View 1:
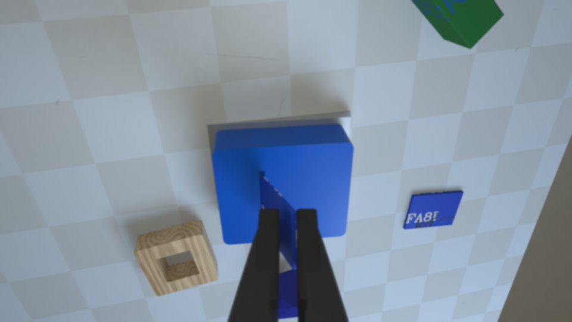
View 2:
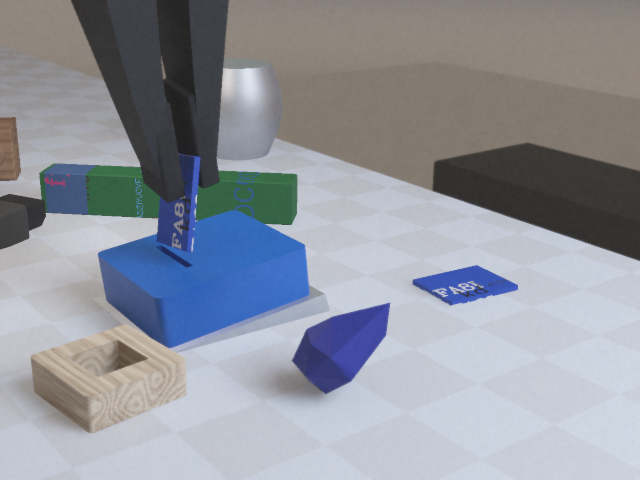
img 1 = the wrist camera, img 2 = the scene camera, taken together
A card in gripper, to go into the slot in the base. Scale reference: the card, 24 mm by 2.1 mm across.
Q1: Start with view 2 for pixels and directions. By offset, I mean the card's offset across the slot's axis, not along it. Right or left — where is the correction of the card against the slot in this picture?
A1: Left
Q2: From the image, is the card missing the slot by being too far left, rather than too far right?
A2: No
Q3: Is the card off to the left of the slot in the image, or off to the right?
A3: It's off to the right.
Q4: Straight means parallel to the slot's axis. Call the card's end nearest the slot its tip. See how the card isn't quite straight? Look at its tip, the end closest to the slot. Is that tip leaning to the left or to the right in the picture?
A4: Left
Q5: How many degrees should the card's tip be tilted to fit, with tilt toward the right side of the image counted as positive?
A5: 13°
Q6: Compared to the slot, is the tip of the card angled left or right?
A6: Left.
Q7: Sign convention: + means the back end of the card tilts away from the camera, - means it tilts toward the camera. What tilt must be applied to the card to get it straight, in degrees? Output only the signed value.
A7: -15
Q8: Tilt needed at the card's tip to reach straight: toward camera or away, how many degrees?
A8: Away, 15°
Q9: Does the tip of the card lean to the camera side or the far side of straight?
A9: It leans to the camera side, by 15°.
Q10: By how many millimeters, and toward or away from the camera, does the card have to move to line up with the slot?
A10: 1.2 mm away from the camera.
